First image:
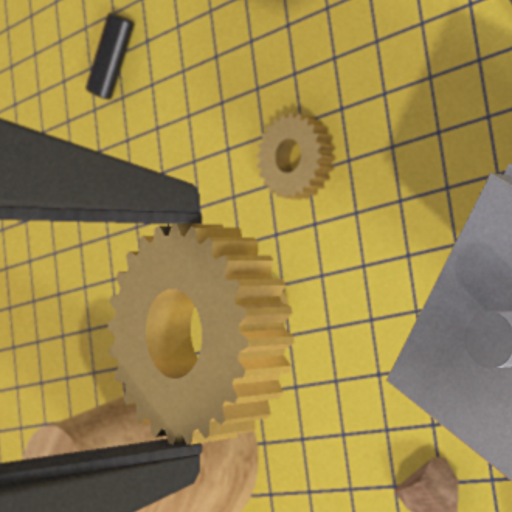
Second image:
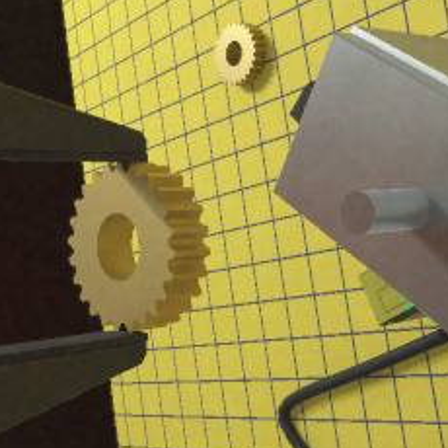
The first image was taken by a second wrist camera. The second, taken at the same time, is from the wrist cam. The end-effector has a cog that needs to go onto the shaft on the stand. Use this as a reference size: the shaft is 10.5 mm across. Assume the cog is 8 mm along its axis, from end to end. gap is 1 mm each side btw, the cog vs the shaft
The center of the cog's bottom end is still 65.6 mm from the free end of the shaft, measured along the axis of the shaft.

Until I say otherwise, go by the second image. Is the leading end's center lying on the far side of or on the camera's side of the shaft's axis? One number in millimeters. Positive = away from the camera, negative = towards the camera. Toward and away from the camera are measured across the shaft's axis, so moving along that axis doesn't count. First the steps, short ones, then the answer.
The second image: leading end at (152,244), shaft at (357,212)
The first image: leading end at (218,330), shaft at (489,339)
Let g be the gap along the axis, d the offset away from the second image's camera, and s the offset downward in the second image
s ≈ 3.4 mm
In the second image it looks 38.2 mm out along the axis: 0.65 g + 0.76 d - 0.01 s = 38.2
In the first image it looks 38.1 mm out along the axis: 0.51 g - 0.86 d - 0.01 s = 38.1
Solving: g = 65.4 mm, d = -5.6 mm
=> -5.6
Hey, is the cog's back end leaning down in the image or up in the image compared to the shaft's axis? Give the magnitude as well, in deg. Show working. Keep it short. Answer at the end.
Leading end at (152,244)
10 mm back along its center line: (110,247)
If it were straight, that would be at (108,248)
The difference has a component of 1.1 px up in the image
At about 5.54 px/mm, that's 1.1 / 5.54 = 0.2 mm
Its back end leans asin(0.2 / 10) = 1° that way, so its leading end points down in the image
=> Up, 1 deg
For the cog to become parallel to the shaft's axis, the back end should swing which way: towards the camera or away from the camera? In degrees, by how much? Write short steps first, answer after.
If it were straight, the cog would be seen about 54° from end-on
It's seen about 49° from end-on
Its back end leans 54 - 49 = 5° towards the camera, so its leading end points away from the camera
=> Away, 5 deg
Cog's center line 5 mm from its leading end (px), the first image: (191,332)
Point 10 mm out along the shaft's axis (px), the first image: (460,341)
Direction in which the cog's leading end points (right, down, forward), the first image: [0.73, 0.00, 0.68]
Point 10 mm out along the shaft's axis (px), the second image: (329,214)
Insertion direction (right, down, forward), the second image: [0.78, -0.03, 0.62]
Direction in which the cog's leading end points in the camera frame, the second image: [0.73, 0.00, 0.68]
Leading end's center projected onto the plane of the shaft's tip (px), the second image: (376,225)
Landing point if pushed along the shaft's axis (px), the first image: (462,322)
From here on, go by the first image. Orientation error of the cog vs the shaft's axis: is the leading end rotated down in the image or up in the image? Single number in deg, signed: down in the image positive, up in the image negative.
-1
